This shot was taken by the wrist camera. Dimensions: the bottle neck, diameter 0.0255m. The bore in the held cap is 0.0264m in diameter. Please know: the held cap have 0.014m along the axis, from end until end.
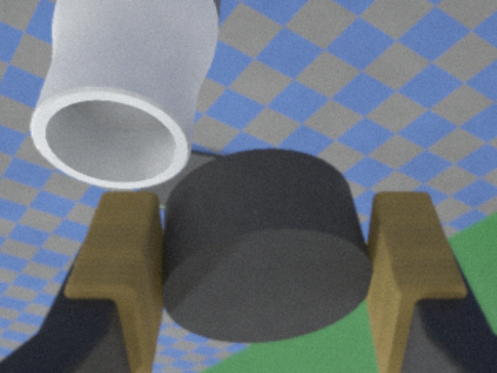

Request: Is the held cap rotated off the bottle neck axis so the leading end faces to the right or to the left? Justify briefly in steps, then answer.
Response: Leading end at (259, 213)
10 mm back along its center line: (266, 266)
If it were straight, that would be at (258, 270)
The difference has a component of 6.3 px to the right
At about 6.7 px/mm, that's 6.3 / 6.7 = 0.9 mm
Its back end leans asin(0.9 / 10) = 5° that way, so its leading end points to the left
So: left
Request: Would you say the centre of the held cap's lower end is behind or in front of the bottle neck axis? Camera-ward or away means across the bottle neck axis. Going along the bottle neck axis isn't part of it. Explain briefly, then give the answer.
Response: Leading end at (259, 213), bottle neck at (112, 144)
Gap along the axis ≈ 9.5 mm
Pushed straight on, it lands at (259, 166)
Its miss has a component of 5.4 px away from the viewer
Scale that way ≈ 3.72 px/mm
Offset = 5.4 / 3.72 = 1.5 mm
So: behind
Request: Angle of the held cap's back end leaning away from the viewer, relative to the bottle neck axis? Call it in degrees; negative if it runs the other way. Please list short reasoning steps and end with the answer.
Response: Leading end at (259, 213)
10 mm back along its center line: (266, 266)
If it were straight, that would be at (258, 270)
The difference has a component of 3.6 px toward the viewer
At about 3.36 px/mm, that's 3.6 / 3.36 = 1.1 mm
Its back end leans asin(1.1 / 10) = 6° that way, so its leading end points away from the viewer
So: -6
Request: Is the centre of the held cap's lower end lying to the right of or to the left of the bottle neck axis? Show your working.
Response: Leading end at (259, 213), bottle neck at (112, 144)
Gap along the axis ≈ 9.5 mm
Pushed straight on, it lands at (259, 166)
Its miss has a component of 148.9 px to the right
Scale that way ≈ 6.06 px/mm
Offset = 148.9 / 6.06 = 24.6 mm
So: right
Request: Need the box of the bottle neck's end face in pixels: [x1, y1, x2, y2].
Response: [33, 91, 187, 188]
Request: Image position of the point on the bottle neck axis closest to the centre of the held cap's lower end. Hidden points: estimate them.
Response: (101, 192)
